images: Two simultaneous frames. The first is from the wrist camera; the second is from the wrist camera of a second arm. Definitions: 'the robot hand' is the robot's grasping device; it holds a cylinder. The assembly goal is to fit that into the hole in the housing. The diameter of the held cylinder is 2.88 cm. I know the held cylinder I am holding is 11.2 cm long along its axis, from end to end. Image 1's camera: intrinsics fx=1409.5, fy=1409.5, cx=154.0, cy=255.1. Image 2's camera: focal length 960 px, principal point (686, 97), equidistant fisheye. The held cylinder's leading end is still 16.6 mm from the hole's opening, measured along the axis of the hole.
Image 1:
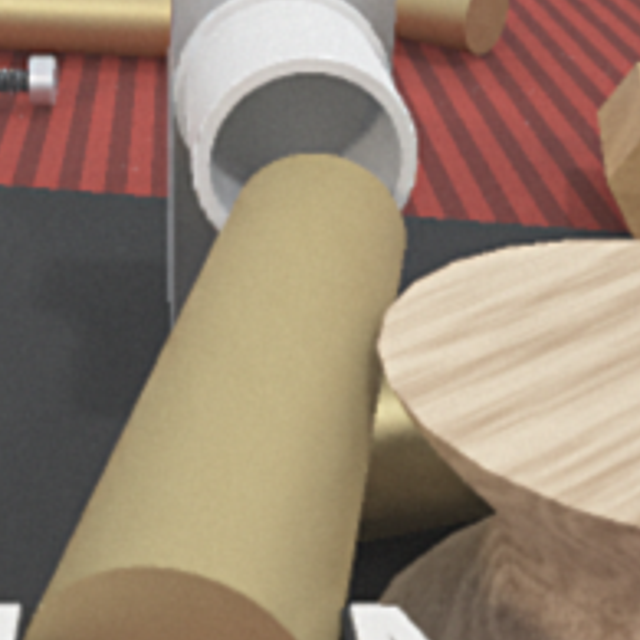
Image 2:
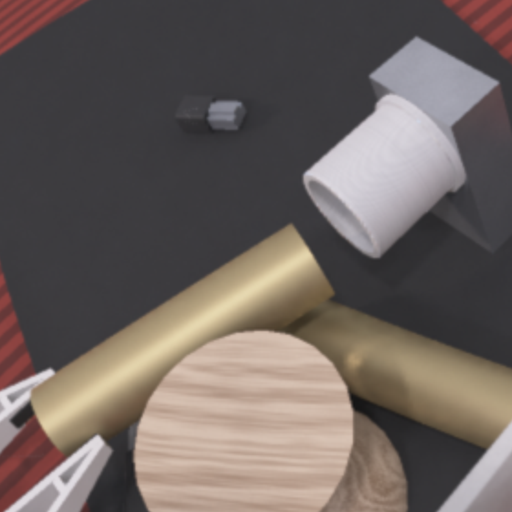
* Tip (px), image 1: (315, 237)
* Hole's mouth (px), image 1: (305, 164)
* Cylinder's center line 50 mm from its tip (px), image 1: (269, 381)
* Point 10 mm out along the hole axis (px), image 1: (312, 186)
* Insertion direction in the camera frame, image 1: [-0.02, -0.41, 0.91]
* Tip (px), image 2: (313, 259)
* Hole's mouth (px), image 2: (340, 216)
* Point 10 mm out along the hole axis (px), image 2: (320, 235)
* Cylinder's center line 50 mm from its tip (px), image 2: (194, 334)
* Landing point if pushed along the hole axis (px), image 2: (346, 227)
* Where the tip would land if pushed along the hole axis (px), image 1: (304, 199)
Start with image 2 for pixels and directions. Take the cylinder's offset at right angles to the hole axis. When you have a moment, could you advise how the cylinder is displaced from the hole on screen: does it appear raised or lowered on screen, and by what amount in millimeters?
Lowered, 4.1 mm
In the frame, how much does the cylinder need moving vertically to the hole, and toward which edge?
4.1 mm, toward the top edge
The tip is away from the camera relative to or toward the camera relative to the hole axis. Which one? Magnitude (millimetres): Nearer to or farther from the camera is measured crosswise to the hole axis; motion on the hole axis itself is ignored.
Away, 4.8 mm
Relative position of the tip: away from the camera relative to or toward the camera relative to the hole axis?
Away
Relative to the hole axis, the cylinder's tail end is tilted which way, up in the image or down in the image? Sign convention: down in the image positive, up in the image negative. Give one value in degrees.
-10.9
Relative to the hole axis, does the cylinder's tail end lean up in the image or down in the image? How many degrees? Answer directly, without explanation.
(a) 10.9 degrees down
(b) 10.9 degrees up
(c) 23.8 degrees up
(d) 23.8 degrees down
b
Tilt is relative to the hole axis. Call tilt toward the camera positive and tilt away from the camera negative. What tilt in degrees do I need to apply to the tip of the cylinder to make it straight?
-8.6°
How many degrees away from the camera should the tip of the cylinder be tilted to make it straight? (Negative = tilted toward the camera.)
8.6°
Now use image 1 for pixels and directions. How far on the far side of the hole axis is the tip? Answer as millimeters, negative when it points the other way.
6.0
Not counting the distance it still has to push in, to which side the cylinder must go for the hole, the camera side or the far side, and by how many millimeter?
To the camera side, 6.0 mm.
